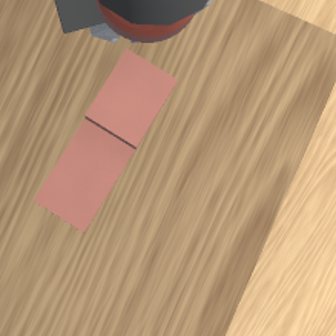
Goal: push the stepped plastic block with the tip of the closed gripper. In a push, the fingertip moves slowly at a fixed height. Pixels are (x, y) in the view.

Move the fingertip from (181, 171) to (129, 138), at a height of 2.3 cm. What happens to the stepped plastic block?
It slides along with almost no turn.
